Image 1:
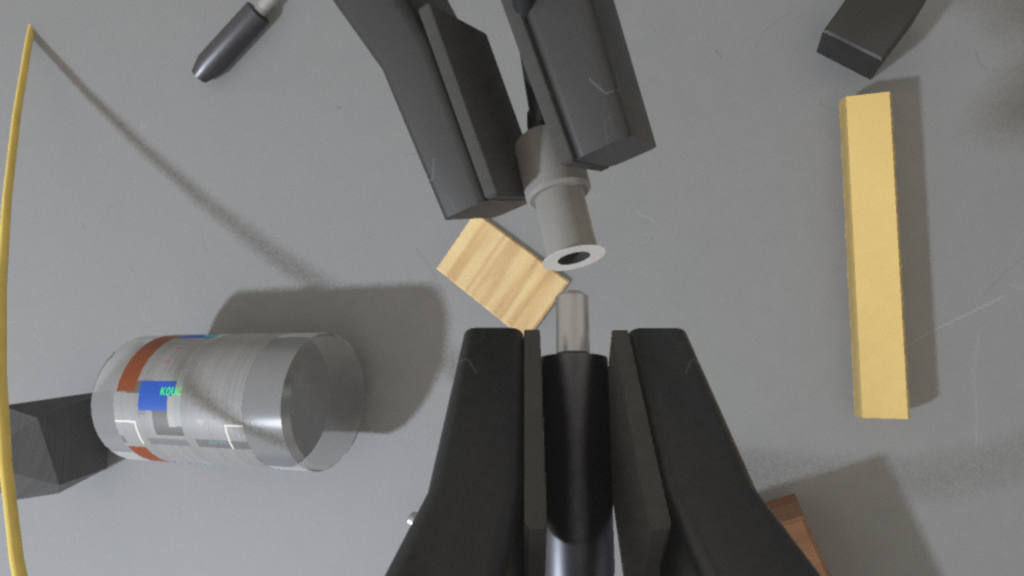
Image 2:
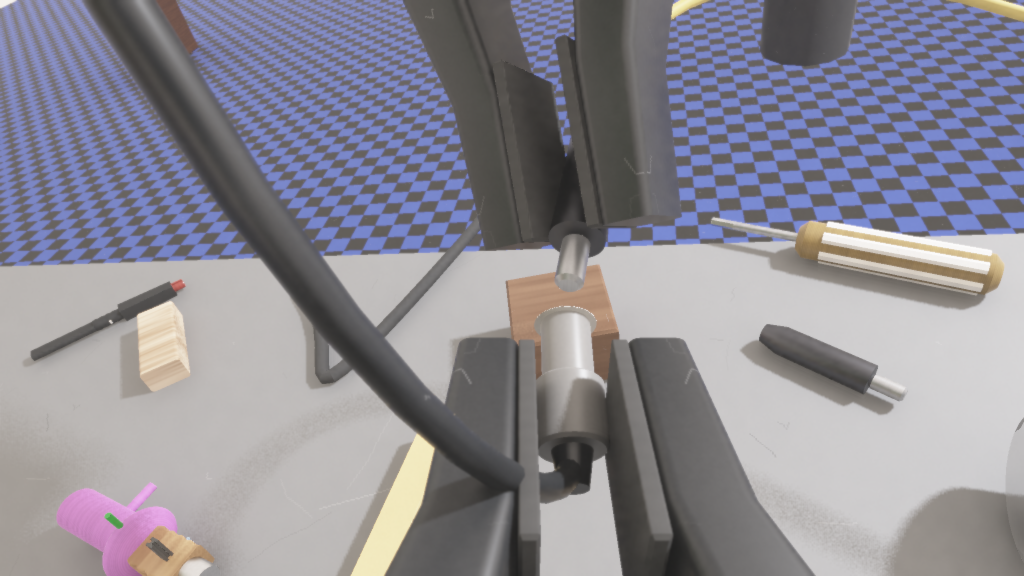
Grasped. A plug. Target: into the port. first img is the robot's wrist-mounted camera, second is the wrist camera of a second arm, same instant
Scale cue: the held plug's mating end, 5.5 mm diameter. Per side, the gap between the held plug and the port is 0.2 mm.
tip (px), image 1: [571, 292]
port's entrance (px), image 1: [573, 258]
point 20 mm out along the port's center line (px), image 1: [600, 370]
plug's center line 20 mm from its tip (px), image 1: [574, 414]
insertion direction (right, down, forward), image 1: [-0.19, -0.93, 0.31]
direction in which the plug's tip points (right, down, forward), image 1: [0.00, -0.96, 0.27]
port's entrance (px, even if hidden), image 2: [565, 324]
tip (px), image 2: [568, 285]
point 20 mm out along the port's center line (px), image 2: [560, 242]
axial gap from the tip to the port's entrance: 6.7 mm
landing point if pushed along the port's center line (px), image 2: [570, 315]
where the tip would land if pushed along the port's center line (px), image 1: [563, 255]
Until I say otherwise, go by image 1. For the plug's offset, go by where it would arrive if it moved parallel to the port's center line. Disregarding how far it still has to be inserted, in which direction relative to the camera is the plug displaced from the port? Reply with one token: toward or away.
toward
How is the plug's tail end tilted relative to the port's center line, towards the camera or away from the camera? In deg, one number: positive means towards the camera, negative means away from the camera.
-1
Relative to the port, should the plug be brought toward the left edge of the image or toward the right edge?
It should be brought toward the right edge.
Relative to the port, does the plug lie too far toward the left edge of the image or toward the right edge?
It lies too far toward the left edge.
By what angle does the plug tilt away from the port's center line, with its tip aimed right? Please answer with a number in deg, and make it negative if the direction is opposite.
+12
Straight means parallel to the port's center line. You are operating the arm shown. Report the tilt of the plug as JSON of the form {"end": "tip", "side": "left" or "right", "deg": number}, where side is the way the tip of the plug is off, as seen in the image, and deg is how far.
{"end": "tip", "side": "right", "deg": 12}
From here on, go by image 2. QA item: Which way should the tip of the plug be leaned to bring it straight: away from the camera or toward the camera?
The tip should be leaned 2° toward the camera.
